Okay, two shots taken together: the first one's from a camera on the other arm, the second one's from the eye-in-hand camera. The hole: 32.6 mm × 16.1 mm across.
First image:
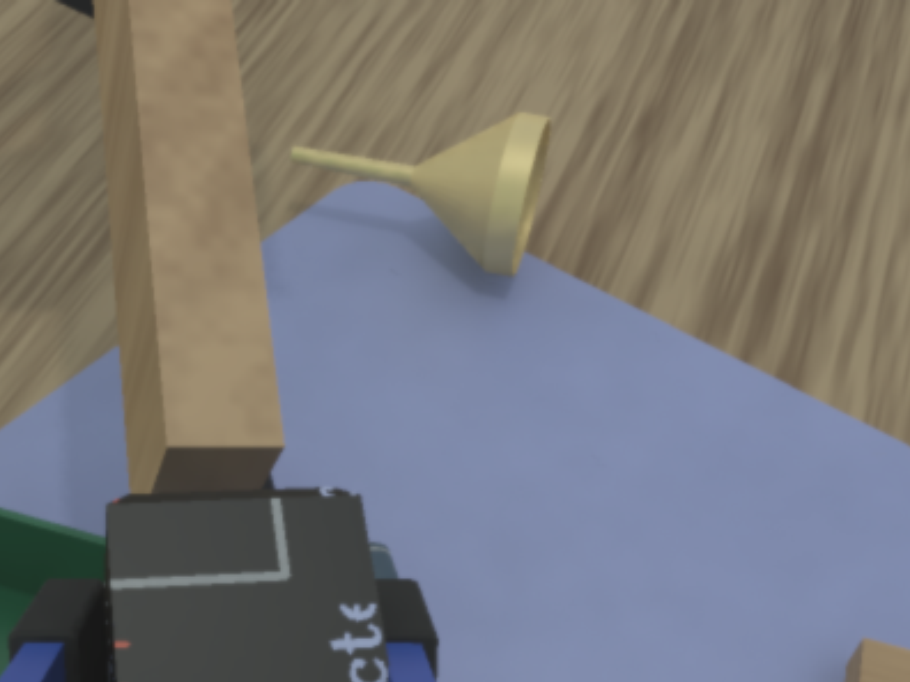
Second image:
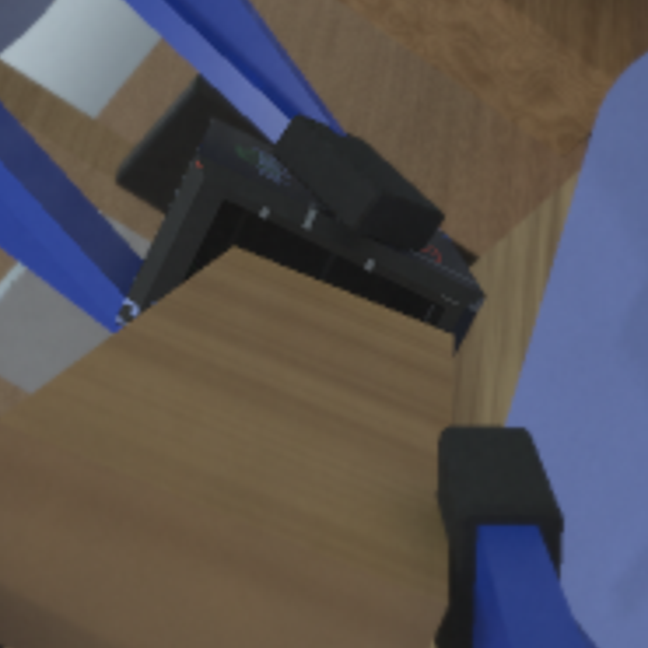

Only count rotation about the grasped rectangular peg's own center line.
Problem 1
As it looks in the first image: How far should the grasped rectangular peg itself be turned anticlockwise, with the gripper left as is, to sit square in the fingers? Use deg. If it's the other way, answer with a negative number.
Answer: -21
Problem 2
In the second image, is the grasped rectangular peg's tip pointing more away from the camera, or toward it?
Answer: Away
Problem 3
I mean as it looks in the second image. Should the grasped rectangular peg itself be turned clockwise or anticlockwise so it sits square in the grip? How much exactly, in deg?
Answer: Anticlockwise, 21°
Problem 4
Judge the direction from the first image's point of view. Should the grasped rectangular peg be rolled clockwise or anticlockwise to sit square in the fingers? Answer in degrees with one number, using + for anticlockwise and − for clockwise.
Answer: -21
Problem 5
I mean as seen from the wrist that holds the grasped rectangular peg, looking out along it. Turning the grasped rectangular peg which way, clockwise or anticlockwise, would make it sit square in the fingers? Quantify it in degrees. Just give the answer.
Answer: Anticlockwise, 21°
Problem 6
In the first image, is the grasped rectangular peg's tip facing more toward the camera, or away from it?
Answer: Toward
